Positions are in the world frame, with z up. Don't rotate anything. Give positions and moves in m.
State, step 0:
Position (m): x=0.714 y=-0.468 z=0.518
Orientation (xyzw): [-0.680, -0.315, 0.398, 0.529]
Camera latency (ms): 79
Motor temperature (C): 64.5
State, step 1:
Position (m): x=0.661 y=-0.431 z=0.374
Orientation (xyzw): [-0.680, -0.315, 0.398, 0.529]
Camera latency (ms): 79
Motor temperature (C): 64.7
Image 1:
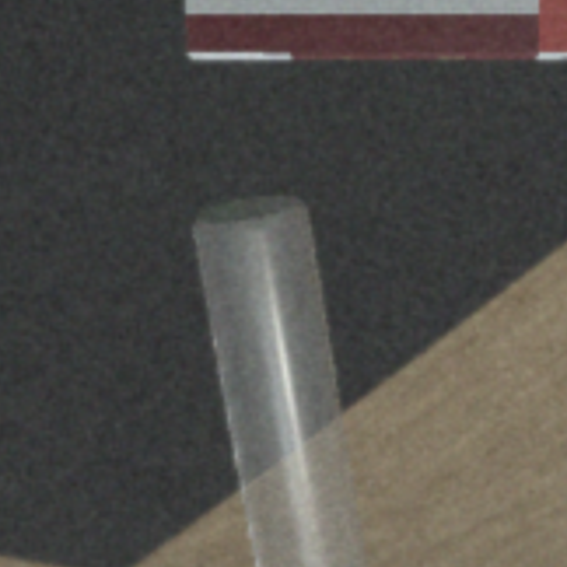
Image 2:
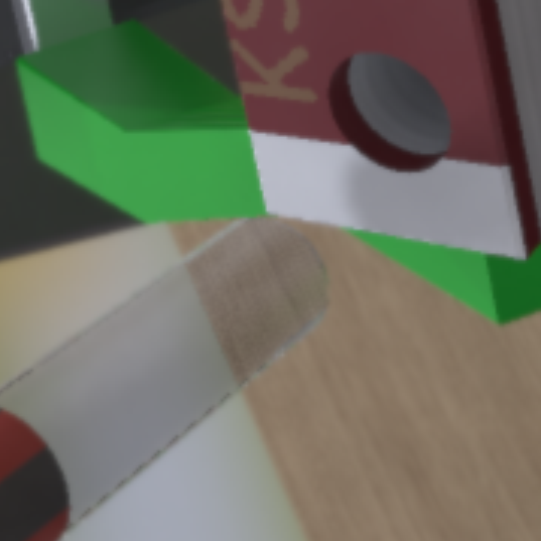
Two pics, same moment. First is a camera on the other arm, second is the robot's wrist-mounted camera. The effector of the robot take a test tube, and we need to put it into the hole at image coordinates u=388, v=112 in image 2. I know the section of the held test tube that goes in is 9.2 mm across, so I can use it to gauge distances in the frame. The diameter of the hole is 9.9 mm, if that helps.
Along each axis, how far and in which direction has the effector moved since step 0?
x=-0.053 y=0.037 z=-0.144
